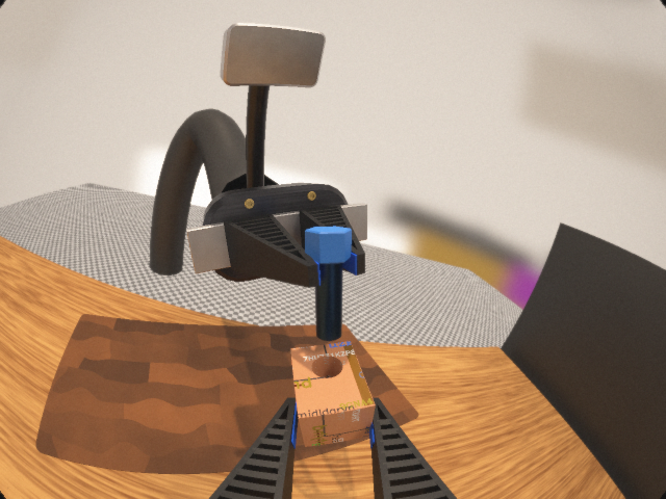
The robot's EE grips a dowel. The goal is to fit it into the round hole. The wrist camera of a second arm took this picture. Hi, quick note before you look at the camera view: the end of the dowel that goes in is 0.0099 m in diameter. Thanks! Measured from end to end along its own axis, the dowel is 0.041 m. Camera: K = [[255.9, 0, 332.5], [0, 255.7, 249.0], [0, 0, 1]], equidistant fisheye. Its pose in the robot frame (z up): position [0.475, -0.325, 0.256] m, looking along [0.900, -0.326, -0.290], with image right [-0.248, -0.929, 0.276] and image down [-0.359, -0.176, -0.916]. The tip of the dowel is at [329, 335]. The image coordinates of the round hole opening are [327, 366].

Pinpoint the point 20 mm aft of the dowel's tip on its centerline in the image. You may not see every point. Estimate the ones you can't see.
[328, 288]

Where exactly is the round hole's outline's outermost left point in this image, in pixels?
[311, 366]

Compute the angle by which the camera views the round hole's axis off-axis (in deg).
42

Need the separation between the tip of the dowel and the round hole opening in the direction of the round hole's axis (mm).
8.9

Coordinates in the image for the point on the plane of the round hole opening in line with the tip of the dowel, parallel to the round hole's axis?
[329, 352]

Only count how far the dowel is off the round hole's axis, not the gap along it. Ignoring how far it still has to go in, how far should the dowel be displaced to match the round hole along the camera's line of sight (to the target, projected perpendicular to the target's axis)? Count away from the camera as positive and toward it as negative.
-8.1 mm

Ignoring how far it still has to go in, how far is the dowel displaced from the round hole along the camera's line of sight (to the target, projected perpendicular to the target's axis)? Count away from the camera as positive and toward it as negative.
+8.1 mm

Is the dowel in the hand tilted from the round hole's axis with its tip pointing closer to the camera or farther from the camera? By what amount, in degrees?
9 deg closer

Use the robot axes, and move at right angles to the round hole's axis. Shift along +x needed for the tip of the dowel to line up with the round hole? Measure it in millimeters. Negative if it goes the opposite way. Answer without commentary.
-7.7

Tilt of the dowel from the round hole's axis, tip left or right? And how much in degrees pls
1 deg left

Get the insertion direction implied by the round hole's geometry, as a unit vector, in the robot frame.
[-0.01, -0.30, -0.96]

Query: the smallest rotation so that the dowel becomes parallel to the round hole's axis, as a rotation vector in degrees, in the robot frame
[-3, -8, 3]

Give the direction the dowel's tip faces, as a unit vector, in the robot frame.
[-0.16, -0.24, -0.96]
